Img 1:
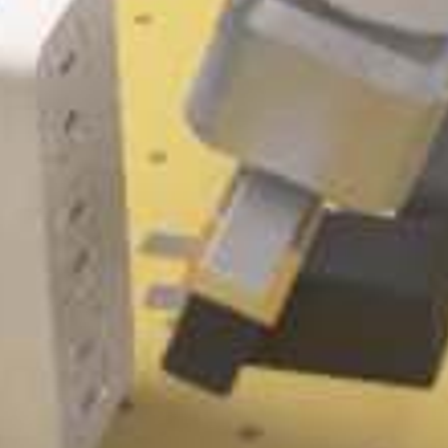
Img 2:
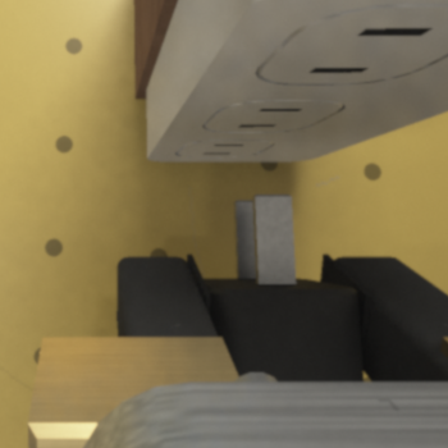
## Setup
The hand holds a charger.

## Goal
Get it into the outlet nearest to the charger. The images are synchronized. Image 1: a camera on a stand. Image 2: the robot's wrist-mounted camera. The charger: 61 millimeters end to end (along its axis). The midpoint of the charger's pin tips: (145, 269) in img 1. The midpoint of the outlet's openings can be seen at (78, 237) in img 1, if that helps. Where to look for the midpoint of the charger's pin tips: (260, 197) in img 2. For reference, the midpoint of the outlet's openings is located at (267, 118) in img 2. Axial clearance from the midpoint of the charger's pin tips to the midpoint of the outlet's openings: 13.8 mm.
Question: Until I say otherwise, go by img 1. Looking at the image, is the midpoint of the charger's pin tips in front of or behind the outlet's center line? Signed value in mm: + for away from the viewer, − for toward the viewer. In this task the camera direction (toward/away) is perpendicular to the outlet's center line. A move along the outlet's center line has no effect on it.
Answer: 3

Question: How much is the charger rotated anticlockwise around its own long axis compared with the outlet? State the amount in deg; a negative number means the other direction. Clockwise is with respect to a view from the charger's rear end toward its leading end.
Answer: 0.0

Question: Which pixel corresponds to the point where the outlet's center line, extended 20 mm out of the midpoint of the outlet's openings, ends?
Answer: (173, 249)

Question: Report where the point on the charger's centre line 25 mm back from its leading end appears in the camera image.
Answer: (265, 284)

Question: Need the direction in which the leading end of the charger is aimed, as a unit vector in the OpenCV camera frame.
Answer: [-0.98, -0.08, 0.18]

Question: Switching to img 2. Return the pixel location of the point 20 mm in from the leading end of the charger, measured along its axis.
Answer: (265, 308)

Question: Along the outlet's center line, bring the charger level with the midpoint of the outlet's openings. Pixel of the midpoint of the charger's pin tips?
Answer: (257, 125)

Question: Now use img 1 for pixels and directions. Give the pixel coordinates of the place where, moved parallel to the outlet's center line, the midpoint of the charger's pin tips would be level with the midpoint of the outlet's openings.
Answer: (79, 260)
